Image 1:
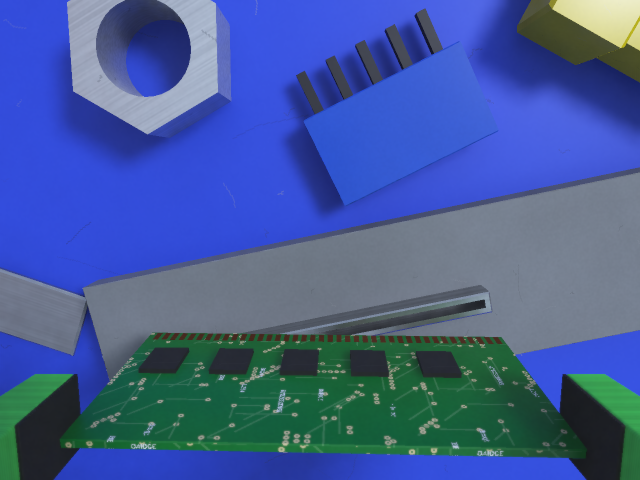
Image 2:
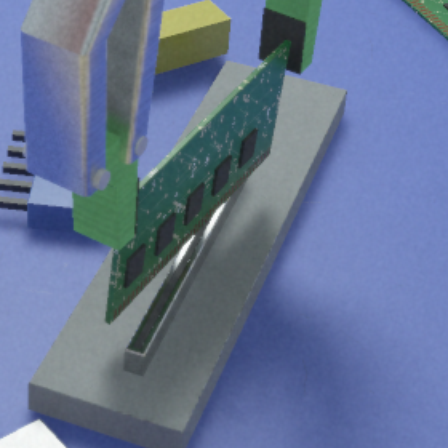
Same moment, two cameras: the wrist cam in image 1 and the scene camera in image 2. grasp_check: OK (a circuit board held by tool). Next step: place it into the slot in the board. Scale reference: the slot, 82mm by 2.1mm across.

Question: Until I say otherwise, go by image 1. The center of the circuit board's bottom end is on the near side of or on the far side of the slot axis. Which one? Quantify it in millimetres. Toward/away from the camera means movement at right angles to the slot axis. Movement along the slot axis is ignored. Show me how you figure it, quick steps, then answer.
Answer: Image 1: leading end at [324, 337], slot at [316, 337]
Image 2: leading end at [192, 233], slot at [191, 247]
Let g be the gap along the axis, d the offset away from image 1's camera, and s the offset to the right in image 1
s ≈ 1.9 mm
In image 1 it looks 0.0 mm out along the axis: 0.34 g + 0.94 d - 0.02 s = 0.0
In image 2 it looks 3.8 mm out along the axis: 0.76 g - 0.3 d + 0.57 s = 3.8
Solving: g = 3.1 mm, d = -1.1 mm
So: 1.1 mm to the near side
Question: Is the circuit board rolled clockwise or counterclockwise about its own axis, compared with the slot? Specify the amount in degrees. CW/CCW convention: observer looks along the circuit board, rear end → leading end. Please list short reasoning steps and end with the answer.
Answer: Across its leading end, its midline runs from [160, 335] to [492, 339]
Matched to the slot, that would run from [166, 366] to [491, 307]
So it's rolled about 12° clockwise
So: 12 degrees clockwise
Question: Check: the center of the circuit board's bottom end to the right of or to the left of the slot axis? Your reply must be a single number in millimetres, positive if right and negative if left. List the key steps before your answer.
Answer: Leading end at [324, 337], slot at [316, 337]
Gap along the axis ≈ 3.1 mm
Pushed straight in, it lands at [324, 333]
Its miss has a component of 7.9 px right
Scale that way ≈ 4.16 px/mm
Offset = 7.9 / 4.16 = 1.9 mm
So: +1.9
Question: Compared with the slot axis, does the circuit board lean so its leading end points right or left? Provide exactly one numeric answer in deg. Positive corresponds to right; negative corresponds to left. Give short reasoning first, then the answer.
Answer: Leading end at [324, 337]
30 mm back along its center line: [320, 410]
If it were straight, that would be at [326, 397]
The difference has a component of 5.7 px left
At about 5.72 px/mm, that's 5.7 / 5.72 = 1.0 mm
Its rear end leans asin(1.0 / 30) = 2° that way, so its leading end points right
So: +2
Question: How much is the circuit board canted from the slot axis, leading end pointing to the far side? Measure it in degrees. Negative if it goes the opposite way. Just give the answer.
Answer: -5
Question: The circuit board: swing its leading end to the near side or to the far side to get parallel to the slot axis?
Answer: Far side
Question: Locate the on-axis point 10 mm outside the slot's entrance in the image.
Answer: [316, 353]
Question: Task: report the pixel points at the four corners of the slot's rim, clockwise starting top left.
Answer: [156, 365], [478, 300], [480, 308], [158, 373]
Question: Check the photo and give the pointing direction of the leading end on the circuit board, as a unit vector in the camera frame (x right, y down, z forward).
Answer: [0.03, -0.23, 0.97]
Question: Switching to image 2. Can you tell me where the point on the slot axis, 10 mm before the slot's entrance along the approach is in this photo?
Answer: [194, 218]
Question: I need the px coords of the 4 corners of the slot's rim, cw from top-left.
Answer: [234, 163], [241, 165], [142, 345], [134, 343]
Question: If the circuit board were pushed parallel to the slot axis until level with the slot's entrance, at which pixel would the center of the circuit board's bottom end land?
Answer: [191, 242]
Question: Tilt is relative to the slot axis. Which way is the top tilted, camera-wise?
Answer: Toward the camera.
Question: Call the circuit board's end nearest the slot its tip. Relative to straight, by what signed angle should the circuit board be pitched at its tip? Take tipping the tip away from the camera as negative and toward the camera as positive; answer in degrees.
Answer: +4°
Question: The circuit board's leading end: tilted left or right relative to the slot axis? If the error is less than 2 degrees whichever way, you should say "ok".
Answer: Left
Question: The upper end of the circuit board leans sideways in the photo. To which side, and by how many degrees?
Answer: Right, 3°
